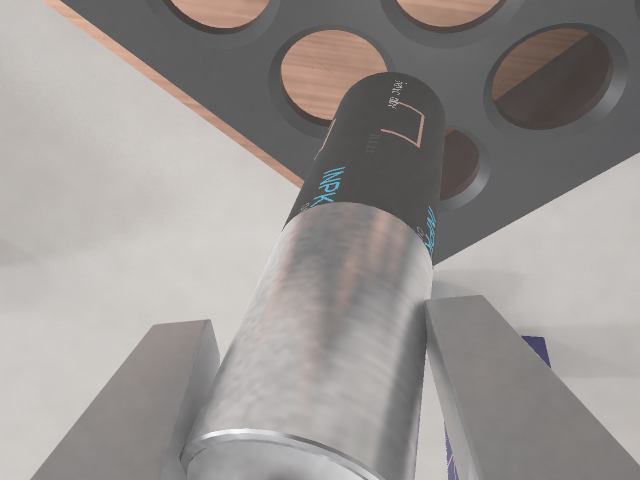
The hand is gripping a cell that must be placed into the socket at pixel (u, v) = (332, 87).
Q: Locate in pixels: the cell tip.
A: (390, 123)
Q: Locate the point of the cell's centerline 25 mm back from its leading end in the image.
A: (368, 208)
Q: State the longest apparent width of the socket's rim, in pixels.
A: 110
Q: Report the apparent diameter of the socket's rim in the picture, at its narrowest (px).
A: 97
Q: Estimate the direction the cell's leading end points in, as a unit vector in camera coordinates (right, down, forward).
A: [0.22, -0.60, 0.77]
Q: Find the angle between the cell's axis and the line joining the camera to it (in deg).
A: 27
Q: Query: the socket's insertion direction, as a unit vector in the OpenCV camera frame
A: [0.09, -0.71, 0.70]
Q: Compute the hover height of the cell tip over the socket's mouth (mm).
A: 11
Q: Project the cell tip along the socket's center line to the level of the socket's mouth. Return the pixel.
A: (390, 87)
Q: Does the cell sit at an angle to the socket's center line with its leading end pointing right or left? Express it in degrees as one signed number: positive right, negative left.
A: 8
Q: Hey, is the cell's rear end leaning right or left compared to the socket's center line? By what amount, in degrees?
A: 8° left
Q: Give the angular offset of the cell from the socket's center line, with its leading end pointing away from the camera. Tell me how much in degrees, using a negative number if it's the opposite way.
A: 8
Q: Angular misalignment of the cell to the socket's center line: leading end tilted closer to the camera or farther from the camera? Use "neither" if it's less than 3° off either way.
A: farther
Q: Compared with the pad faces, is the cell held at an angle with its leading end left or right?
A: right
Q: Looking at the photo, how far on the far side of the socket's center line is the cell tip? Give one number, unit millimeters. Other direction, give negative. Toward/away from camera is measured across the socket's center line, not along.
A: -1
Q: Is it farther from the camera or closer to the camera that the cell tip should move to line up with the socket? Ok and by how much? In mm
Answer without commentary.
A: 1 mm farther
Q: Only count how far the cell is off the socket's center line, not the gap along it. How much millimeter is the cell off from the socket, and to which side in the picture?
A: 11 mm to the right
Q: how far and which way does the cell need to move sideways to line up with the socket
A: 11 mm left
